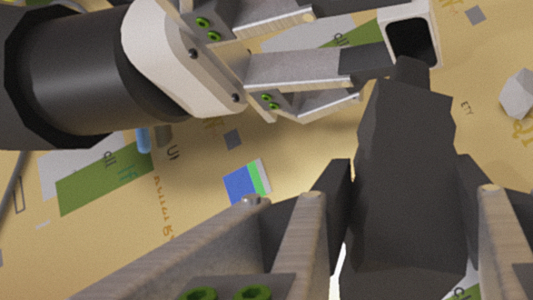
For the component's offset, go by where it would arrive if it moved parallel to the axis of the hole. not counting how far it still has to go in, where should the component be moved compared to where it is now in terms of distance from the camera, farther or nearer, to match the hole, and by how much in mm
nearer, 5.3 mm
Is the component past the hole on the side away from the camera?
Yes
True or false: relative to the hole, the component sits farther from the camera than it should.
True
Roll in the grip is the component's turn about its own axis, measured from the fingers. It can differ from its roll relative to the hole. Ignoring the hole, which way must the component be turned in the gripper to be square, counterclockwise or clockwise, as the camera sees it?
It must be turned counterclockwise in the gripper.
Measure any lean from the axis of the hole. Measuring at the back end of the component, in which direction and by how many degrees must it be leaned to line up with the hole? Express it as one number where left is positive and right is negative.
-2°
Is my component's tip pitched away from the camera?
Yes.
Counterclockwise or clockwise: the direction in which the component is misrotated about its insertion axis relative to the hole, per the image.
clockwise
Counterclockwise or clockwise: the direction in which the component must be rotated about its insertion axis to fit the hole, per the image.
counterclockwise
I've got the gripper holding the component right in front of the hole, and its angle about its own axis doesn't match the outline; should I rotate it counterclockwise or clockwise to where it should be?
Rotate it 32° counterclockwise.
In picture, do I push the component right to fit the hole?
Yes
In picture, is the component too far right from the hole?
No
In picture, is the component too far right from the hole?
No
